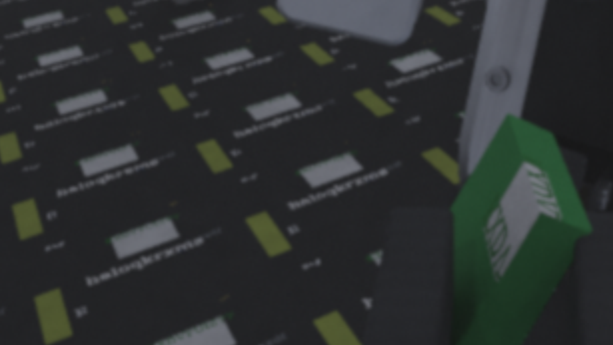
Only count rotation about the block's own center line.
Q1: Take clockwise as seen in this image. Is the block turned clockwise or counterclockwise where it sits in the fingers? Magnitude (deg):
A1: clockwise, 29°
